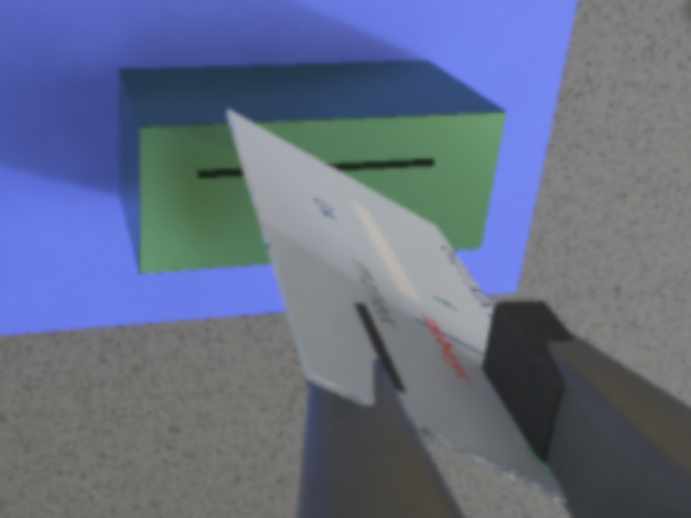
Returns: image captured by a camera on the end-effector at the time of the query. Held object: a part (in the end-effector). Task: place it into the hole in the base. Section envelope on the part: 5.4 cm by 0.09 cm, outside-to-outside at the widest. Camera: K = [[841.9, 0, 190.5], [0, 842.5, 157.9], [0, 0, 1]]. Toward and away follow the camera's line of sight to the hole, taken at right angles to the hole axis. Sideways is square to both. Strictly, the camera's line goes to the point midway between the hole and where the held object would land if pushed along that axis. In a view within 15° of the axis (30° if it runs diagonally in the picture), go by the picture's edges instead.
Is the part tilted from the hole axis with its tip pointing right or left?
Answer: right
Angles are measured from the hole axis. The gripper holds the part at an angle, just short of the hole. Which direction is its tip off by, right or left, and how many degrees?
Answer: Right, 5 degrees
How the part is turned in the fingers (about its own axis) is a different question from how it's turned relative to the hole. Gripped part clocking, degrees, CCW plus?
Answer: -30°
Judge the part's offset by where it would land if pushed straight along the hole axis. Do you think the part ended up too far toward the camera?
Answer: Yes
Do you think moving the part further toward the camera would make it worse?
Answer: Yes
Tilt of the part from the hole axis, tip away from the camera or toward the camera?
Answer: away
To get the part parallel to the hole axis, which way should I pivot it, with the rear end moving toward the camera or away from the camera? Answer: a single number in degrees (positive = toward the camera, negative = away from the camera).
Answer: -5
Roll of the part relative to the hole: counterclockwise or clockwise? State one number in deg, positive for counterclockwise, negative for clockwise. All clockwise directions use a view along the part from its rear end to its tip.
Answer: -30
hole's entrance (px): (319, 168)
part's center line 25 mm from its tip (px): (364, 226)
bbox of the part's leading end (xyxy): [231, 111, 430, 225]
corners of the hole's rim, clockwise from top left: (198, 169), (434, 157), (433, 166), (197, 178)
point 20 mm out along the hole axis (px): (351, 208)
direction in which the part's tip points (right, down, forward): [-0.07, -0.39, 0.92]
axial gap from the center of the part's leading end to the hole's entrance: 9.1 mm
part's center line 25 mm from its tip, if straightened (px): (380, 226)
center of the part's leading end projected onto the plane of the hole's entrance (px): (320, 154)
